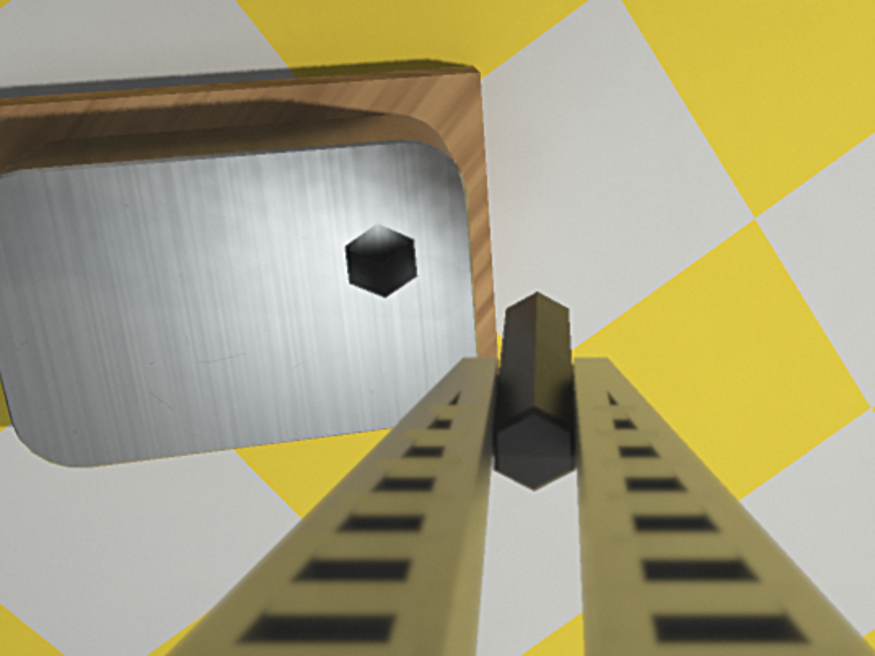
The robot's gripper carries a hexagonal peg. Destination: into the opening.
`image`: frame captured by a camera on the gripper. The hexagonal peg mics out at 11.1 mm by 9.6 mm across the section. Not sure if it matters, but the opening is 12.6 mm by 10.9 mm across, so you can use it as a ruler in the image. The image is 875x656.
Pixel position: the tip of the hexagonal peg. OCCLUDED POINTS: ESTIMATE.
(537, 323)

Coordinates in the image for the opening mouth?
(381, 261)

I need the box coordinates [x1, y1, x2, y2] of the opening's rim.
[344, 225, 417, 296]

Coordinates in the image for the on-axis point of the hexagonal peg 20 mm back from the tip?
(536, 376)

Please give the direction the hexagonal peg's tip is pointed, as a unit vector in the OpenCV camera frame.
[0.00, -0.33, 0.94]

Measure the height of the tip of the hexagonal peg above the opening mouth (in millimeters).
13.4

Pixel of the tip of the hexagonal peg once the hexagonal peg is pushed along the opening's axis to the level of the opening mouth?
(521, 294)

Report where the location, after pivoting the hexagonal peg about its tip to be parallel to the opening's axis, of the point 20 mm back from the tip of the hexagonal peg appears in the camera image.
(566, 378)

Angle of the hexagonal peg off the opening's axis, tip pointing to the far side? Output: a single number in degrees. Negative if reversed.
4

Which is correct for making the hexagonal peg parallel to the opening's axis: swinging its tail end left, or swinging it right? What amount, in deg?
11° right

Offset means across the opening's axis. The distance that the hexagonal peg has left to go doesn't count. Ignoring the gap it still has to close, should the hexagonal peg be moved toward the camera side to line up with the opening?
Yes

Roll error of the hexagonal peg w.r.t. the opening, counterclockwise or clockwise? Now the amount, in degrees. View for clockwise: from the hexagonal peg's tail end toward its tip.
2° clockwise
